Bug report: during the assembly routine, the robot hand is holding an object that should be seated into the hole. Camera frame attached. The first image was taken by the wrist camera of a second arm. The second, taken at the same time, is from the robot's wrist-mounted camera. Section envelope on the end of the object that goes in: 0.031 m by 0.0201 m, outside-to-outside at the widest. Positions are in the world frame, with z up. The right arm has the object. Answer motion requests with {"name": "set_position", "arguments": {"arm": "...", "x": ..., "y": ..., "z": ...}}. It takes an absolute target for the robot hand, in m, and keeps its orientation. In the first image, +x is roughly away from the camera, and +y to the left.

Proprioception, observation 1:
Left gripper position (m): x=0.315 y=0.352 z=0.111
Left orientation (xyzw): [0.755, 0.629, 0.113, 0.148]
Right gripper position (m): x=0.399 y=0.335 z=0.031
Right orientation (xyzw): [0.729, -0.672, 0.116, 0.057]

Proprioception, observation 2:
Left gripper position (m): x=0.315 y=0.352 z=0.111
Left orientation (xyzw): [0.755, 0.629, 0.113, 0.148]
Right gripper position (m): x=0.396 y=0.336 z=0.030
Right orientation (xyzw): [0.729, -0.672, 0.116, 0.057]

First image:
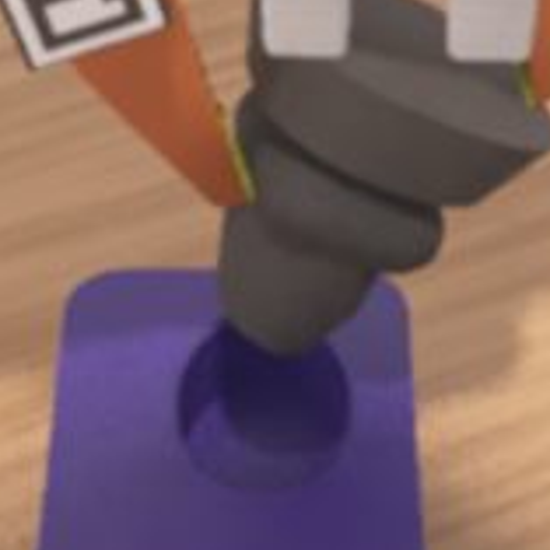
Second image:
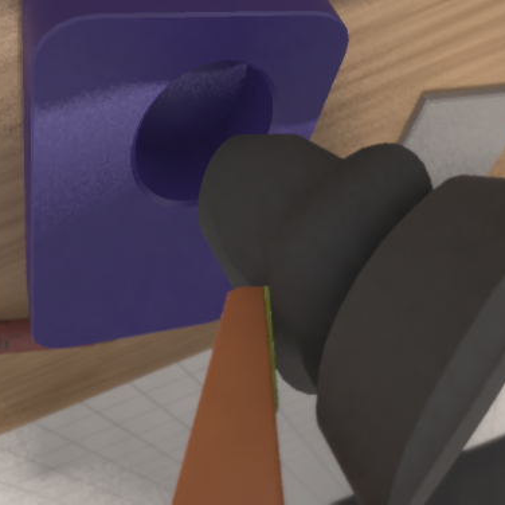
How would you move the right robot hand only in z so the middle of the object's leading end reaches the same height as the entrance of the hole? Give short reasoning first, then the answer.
Now at x=0.396 y=0.336 z=0.030
Move by x=0.000 y=0.000 z=-0.013
x: 0.396 + 0.000 = 0.396
y: 0.336 + 0.000 = 0.336
z: 0.030 - 0.013 = 0.017
Answer: {"name": "set_position", "arguments": {"arm": "right", "x": 0.396, "y": 0.336, "z": 0.017}}

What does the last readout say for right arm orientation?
[0.729, -0.672, 0.116, 0.057]

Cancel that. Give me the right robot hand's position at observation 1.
x=0.399 y=0.335 z=0.031
